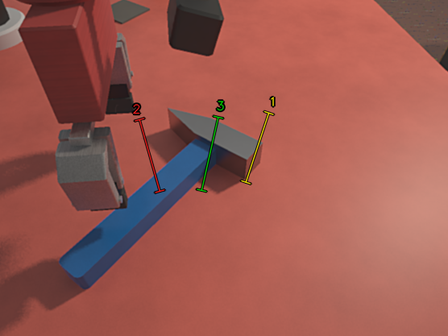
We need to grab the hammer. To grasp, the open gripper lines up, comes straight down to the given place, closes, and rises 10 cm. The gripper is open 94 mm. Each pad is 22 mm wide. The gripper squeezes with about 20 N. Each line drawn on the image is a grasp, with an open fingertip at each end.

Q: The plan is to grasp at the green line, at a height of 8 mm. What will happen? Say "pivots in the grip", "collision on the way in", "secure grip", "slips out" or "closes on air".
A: secure grip
